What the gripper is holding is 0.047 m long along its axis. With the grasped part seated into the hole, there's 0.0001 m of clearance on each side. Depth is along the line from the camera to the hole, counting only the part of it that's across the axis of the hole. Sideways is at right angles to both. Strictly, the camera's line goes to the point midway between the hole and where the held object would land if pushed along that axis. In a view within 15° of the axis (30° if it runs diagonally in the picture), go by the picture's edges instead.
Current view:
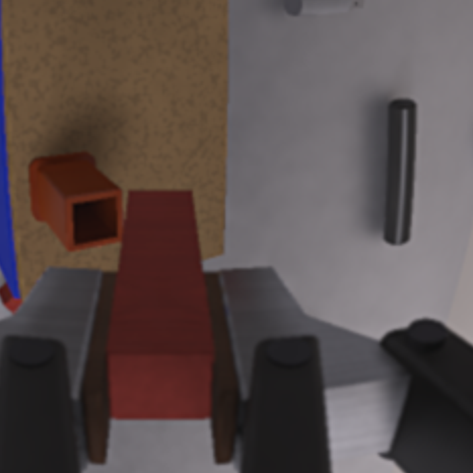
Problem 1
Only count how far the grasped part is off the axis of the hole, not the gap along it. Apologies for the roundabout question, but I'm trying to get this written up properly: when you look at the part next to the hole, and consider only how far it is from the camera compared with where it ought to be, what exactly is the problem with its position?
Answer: It's too close to the camera

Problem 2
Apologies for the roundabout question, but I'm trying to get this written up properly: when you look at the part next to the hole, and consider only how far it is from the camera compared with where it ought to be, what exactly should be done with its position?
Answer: Move it farther from the camera

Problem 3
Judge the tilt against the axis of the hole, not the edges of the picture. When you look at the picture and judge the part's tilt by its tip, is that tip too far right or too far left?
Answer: The tip is too far right.

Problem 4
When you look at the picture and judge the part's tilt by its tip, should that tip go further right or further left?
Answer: The tip should go further left.

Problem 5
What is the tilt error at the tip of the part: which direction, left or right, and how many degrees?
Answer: Right, 22°
